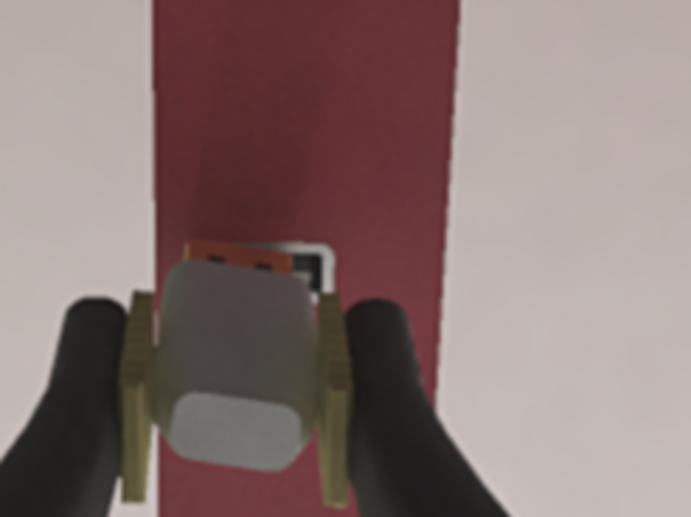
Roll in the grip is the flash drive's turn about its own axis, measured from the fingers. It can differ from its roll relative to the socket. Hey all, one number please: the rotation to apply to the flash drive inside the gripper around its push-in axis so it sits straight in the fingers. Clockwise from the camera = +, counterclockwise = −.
-9°

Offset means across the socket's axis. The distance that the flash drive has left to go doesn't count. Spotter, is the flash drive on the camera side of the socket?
Yes

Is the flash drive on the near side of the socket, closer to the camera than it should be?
Yes

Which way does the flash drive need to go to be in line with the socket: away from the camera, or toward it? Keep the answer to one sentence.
It needs to go away from the camera.

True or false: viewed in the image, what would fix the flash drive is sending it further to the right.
True

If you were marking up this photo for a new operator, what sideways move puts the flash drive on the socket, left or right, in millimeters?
Right, 3.7 mm

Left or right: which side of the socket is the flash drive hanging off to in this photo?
left

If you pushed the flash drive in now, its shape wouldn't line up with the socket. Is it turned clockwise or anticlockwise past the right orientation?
It's turned clockwise past it.

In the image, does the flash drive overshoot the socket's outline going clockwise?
Yes.

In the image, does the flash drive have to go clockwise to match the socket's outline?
No.
